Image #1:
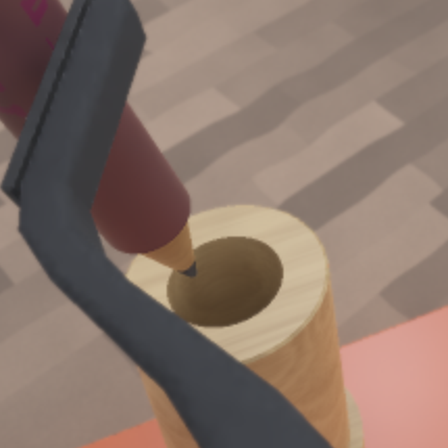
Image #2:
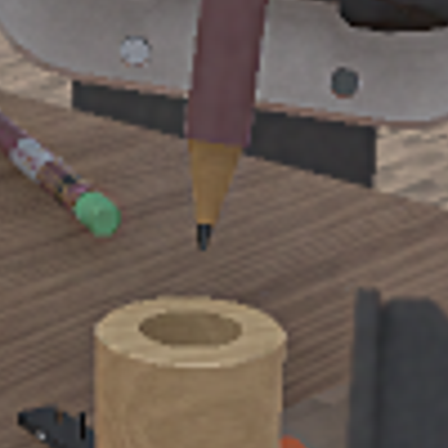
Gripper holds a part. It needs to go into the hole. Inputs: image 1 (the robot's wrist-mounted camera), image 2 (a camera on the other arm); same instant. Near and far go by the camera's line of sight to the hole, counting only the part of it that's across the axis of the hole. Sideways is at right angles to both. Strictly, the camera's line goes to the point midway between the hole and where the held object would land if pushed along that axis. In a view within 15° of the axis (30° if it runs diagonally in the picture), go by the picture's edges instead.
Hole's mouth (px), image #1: (225, 280)
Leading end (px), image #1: (193, 274)
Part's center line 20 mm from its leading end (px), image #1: (129, 191)
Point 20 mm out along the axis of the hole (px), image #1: (199, 172)
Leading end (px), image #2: (202, 250)
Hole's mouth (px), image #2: (191, 329)
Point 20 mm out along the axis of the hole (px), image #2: (194, 188)
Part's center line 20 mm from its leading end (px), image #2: (220, 105)
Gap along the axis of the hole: 9.3 mm
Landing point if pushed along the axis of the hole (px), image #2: (200, 313)
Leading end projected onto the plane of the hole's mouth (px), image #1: (205, 321)
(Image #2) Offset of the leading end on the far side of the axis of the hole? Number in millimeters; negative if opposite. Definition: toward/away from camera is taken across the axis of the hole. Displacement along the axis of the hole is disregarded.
6.0
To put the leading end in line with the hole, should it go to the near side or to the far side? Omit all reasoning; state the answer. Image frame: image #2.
Near side
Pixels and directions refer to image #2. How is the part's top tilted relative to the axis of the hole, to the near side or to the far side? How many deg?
Far side, 13°
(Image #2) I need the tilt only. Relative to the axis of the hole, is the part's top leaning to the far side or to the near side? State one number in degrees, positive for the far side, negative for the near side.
13
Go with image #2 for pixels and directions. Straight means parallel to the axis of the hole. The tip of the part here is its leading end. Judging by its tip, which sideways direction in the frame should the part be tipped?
Right
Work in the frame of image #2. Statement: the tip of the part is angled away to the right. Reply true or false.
false
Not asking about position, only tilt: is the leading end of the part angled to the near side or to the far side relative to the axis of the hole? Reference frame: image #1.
Far side
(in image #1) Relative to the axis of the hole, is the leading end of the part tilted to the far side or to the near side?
Far side
